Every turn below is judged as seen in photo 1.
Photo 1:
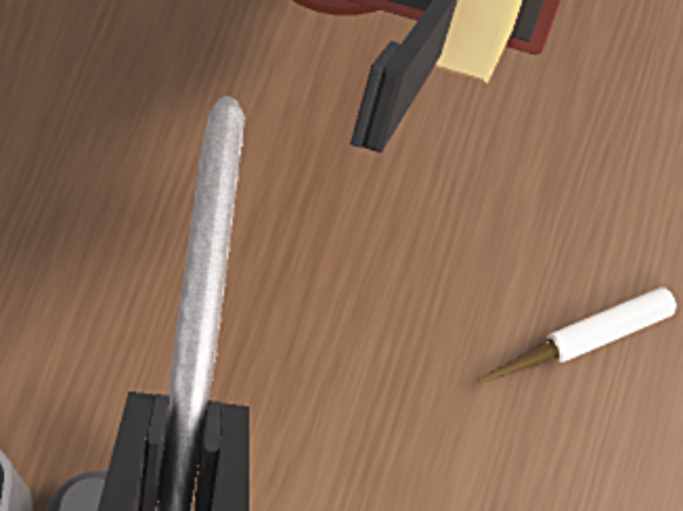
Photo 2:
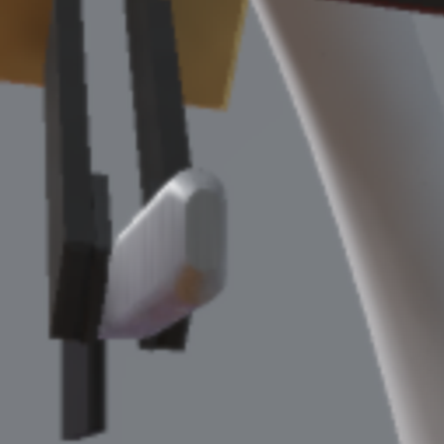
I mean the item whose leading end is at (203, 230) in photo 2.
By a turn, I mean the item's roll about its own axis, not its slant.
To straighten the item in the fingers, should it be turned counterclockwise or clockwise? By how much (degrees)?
4.9° counterclockwise
